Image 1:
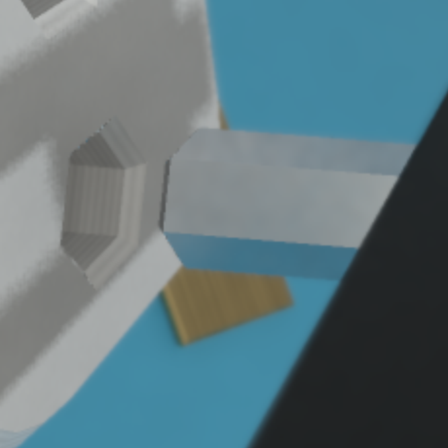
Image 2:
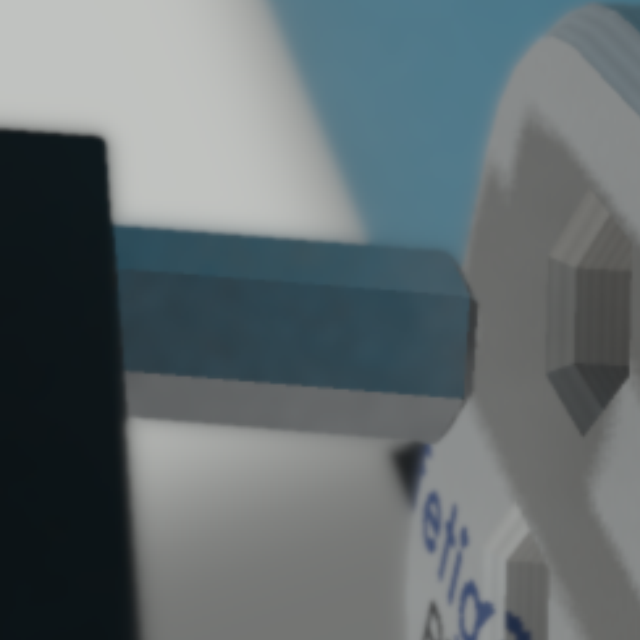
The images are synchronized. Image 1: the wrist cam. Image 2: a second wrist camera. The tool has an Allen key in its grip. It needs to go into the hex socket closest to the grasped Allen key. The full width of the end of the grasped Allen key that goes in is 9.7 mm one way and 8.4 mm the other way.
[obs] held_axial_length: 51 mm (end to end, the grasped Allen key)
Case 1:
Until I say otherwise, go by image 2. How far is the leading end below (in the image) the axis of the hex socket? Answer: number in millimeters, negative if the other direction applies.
+2
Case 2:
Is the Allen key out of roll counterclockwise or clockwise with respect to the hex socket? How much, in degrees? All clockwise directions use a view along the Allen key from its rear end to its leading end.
1° clockwise
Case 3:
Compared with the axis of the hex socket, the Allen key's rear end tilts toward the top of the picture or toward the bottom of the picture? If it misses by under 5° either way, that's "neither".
neither
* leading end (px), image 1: [184, 196]
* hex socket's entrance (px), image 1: [106, 202]
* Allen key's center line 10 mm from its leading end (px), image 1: [327, 208]
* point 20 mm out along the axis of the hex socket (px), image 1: [381, 227]
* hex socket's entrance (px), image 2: [586, 312]
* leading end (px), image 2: [453, 347]
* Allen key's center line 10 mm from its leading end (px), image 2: [251, 331]
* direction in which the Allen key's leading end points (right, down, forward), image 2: [1.00, 0.08, -0.04]
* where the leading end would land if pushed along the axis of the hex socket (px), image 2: [586, 355]
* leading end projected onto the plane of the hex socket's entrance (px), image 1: [93, 188]
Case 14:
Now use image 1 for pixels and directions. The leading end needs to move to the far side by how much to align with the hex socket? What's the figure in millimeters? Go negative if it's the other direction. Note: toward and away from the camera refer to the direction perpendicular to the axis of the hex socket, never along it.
+2
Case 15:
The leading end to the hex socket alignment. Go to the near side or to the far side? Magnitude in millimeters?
2 mm to the far side
